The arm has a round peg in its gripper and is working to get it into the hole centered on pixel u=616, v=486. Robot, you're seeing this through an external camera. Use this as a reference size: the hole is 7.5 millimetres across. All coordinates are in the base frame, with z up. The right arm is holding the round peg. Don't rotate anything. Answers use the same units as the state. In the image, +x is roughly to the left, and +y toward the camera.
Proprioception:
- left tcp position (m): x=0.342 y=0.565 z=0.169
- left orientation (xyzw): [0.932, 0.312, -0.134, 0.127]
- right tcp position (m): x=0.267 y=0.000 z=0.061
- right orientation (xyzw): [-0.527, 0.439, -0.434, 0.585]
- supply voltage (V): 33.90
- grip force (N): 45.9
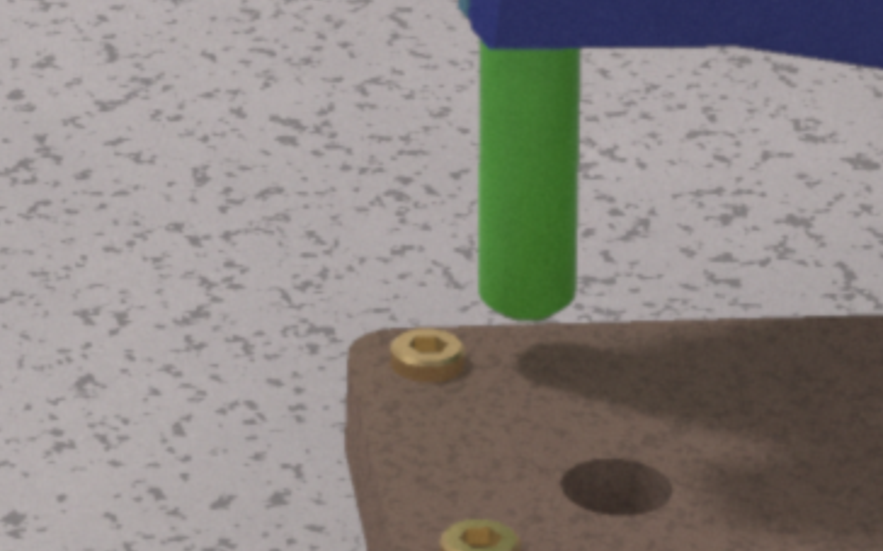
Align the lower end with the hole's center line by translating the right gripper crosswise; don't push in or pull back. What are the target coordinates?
x=0.263 y=0.018 z=0.061
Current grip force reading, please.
45.9 N
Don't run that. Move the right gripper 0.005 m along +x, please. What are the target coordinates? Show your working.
Now at x=0.267 y=0.000 z=0.061
Move by x=0.005 y=0.000 z=0.000
x: 0.267 + 0.005 = 0.272
y: 0.000 + 0.000 = 0.000
z: 0.061 + 0.000 = 0.061
Final answer: x=0.272 y=0.000 z=0.061
